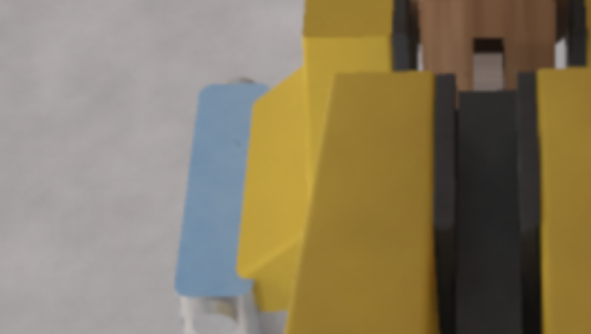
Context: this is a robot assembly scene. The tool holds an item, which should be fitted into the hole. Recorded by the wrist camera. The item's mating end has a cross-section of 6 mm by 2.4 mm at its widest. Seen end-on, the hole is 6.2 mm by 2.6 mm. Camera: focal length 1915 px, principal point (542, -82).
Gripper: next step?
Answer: It's lined up and straight, so guide it straight in.
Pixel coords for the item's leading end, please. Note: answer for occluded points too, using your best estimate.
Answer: (489, 79)
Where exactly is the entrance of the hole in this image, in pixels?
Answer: (489, 64)
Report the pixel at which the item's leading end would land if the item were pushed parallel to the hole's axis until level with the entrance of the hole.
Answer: (489, 63)
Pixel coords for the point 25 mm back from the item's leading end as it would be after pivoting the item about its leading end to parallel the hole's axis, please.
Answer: (490, 316)
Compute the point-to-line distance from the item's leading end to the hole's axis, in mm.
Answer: 0 mm
